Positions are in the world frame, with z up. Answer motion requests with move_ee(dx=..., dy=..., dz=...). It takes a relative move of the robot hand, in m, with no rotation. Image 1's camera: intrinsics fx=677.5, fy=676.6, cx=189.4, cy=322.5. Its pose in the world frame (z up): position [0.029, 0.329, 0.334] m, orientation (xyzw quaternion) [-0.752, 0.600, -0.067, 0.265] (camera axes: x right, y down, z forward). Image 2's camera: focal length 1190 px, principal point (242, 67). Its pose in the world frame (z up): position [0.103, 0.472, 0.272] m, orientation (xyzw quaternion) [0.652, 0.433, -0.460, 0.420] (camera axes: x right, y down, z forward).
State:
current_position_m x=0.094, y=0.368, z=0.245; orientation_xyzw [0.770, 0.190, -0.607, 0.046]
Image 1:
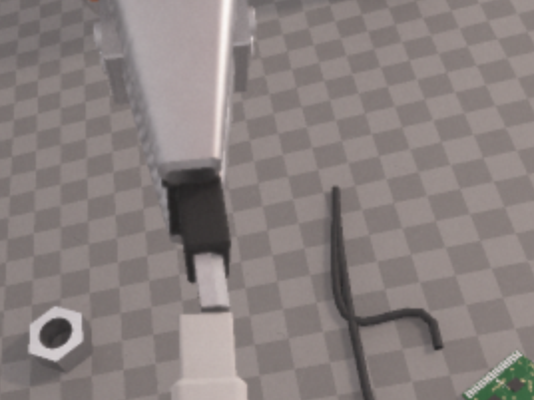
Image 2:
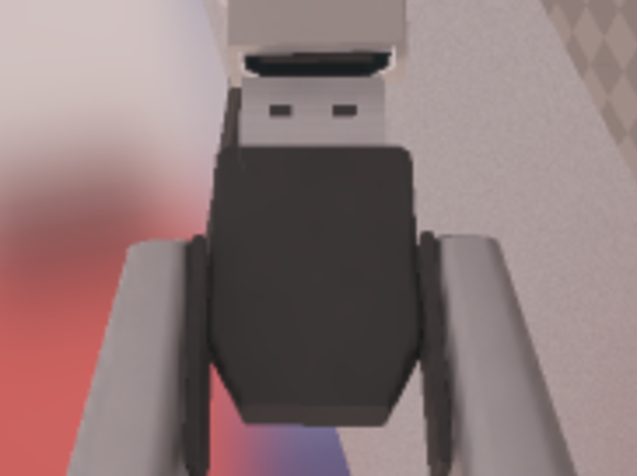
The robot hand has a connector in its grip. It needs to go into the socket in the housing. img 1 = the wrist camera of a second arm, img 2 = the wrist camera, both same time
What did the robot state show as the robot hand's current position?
x=0.094, y=0.368, z=0.245
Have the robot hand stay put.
move_ee(dx=0.000, dy=0.000, dz=0.000)
